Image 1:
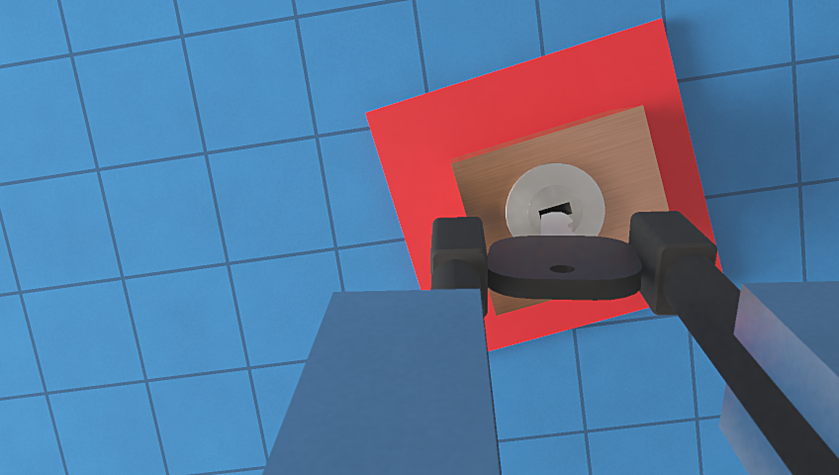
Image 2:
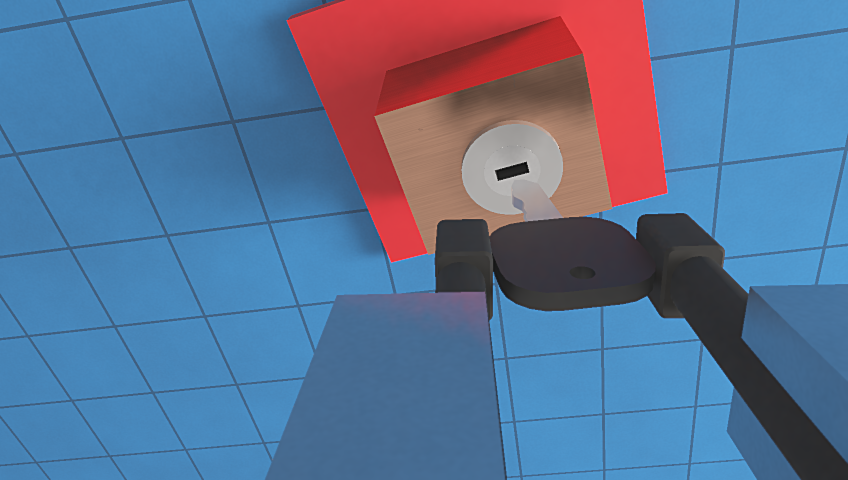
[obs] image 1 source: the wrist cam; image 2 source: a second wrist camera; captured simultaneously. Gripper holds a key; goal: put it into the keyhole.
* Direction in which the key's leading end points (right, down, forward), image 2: [-0.10, -0.45, 0.89]

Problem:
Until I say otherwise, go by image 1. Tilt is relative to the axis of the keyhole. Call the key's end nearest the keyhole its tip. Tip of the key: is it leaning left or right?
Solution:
Right.

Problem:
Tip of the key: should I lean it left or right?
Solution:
Left.

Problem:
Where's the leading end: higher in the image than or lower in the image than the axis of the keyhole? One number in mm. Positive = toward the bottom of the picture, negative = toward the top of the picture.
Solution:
0
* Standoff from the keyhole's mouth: 7 mm
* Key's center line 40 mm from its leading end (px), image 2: (577, 275)
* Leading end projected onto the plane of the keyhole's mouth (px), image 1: (551, 213)
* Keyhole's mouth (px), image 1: (555, 212)

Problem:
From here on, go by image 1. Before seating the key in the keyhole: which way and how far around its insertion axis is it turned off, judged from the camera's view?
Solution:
clockwise 15°

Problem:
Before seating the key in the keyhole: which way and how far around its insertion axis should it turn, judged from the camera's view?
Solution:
counterclockwise 15°
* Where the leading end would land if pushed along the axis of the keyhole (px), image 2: (516, 170)

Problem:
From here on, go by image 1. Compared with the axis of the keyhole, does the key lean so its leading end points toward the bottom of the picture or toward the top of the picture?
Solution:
Up

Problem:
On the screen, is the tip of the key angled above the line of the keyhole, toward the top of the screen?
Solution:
Yes
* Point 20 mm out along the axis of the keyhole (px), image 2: (520, 216)
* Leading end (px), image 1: (556, 217)
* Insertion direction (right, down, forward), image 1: [0.05, -0.16, 0.99]
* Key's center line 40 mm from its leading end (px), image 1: (561, 274)
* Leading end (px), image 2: (518, 184)
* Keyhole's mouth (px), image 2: (512, 171)
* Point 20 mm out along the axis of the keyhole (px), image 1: (571, 224)

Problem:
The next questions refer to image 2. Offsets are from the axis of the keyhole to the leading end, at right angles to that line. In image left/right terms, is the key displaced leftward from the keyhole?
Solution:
No
